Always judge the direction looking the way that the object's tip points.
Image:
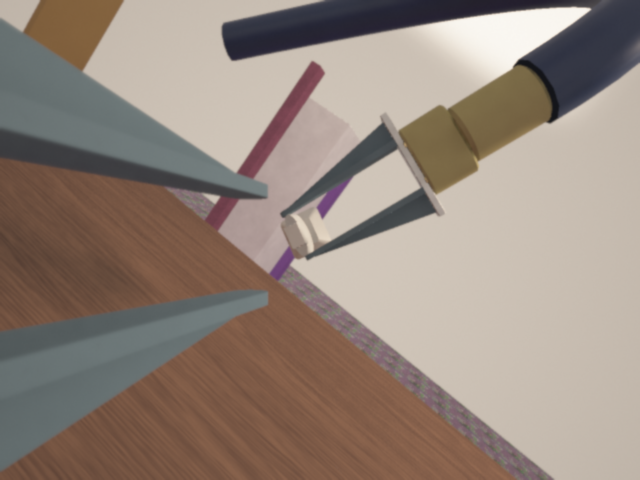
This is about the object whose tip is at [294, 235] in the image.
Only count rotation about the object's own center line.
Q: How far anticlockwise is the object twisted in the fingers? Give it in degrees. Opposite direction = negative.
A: +6
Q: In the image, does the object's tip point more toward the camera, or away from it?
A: toward
